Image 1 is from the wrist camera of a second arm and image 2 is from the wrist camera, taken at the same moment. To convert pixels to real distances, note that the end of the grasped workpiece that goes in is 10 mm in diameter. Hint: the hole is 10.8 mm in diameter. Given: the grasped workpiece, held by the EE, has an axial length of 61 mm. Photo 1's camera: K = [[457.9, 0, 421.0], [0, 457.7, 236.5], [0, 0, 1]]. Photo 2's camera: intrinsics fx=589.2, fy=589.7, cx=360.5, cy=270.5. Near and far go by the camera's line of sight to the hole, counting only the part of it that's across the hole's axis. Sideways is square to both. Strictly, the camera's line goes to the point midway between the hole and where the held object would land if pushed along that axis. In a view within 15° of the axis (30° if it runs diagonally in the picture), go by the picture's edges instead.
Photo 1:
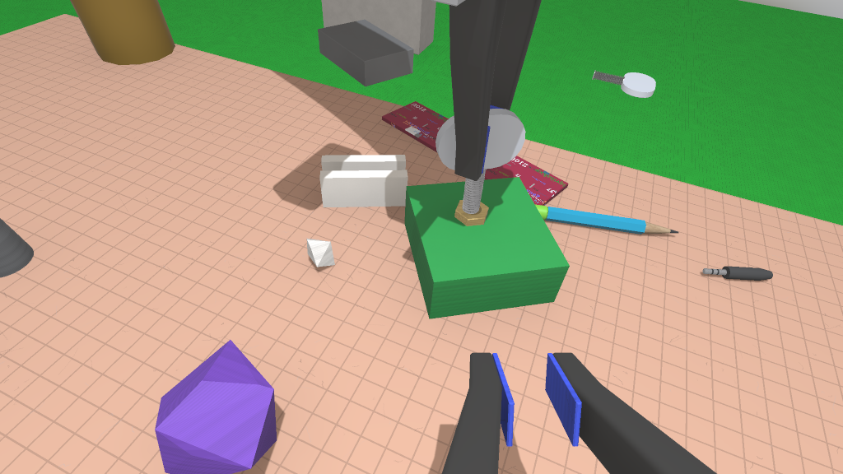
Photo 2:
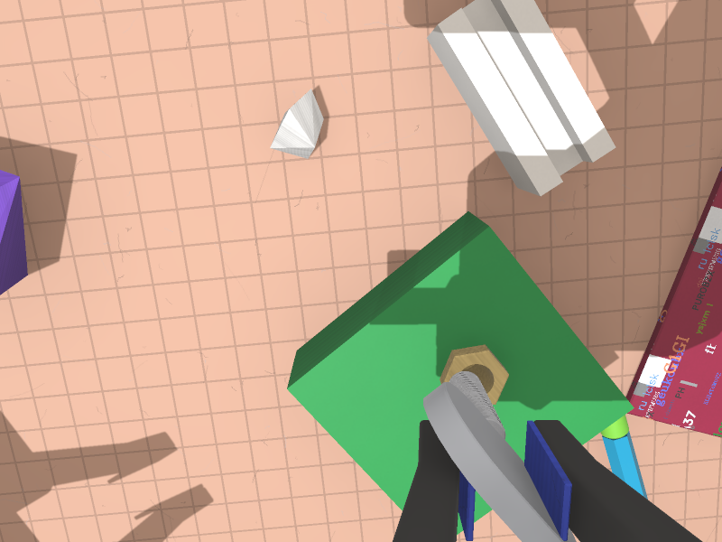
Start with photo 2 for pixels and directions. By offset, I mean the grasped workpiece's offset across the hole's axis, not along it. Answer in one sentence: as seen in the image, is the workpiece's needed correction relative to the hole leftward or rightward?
Its needed correction is rightward.
